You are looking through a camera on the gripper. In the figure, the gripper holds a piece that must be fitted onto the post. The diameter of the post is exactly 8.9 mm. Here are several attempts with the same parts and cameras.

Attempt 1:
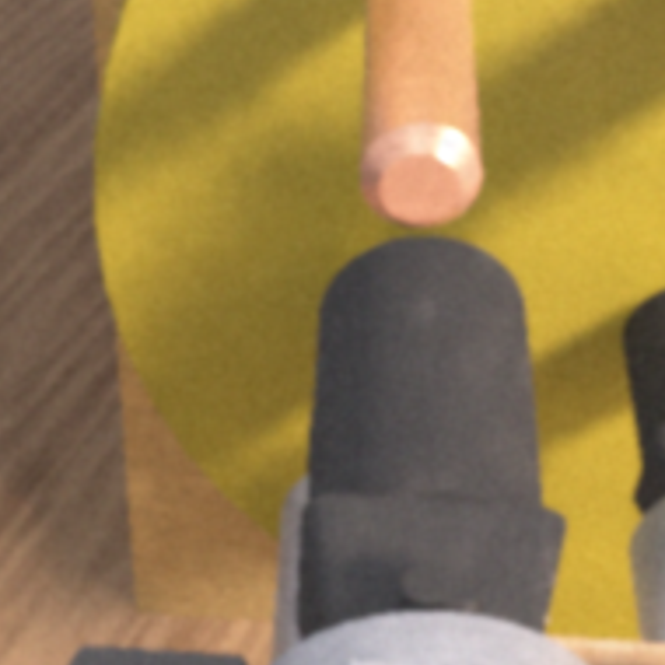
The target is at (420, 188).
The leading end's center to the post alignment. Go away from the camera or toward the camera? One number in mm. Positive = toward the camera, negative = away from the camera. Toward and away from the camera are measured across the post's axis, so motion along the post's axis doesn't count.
0.0
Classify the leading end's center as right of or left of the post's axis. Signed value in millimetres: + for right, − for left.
0.0
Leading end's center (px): (421, 319)
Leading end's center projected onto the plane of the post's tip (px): (420, 188)
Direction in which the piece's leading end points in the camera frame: [0.05, -0.75, 0.66]

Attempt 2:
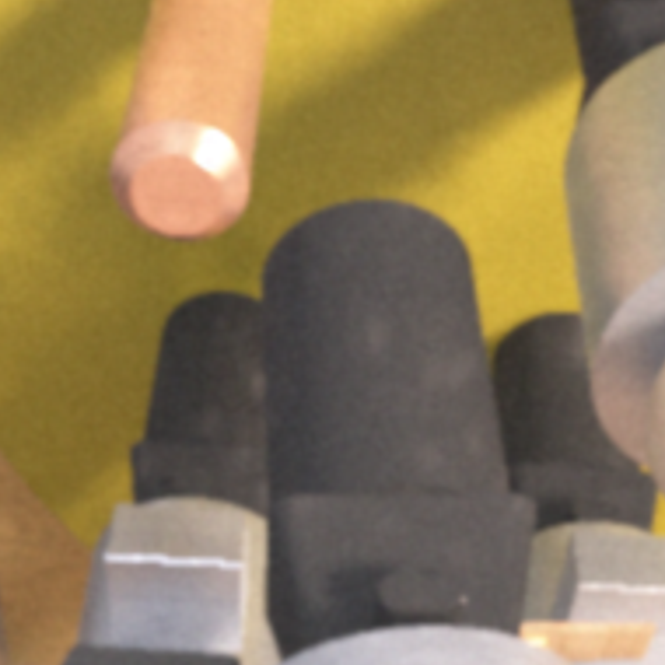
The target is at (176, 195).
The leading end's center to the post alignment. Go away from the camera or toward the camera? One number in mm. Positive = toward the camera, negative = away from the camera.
+2.9
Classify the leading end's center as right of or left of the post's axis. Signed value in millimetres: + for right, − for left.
+12.6
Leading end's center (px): (366, 280)
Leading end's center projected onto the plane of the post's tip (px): (366, 256)
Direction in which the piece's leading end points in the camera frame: [-0.04, -0.81, 0.58]

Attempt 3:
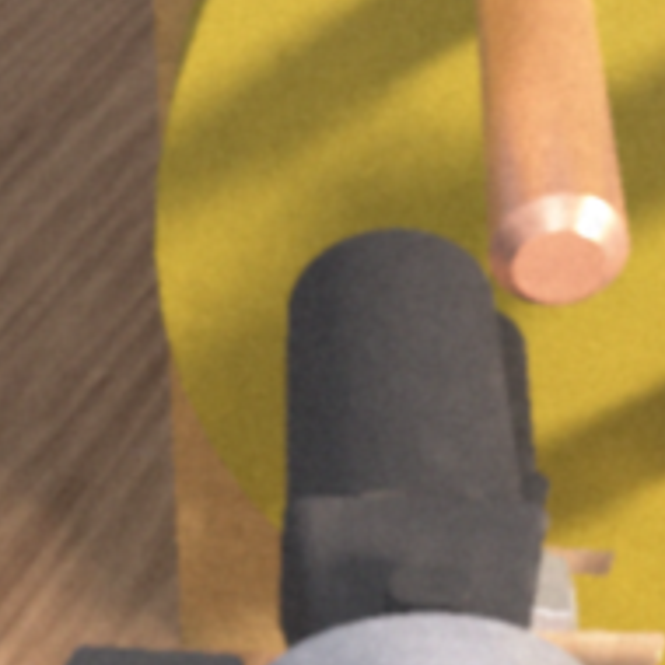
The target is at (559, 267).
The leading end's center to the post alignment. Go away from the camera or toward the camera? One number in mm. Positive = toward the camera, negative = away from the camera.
+2.3
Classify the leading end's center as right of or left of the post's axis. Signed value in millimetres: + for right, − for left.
-11.0
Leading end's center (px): (390, 311)
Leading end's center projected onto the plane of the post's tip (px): (390, 306)
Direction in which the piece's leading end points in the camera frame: [0.00, -0.76, 0.64]
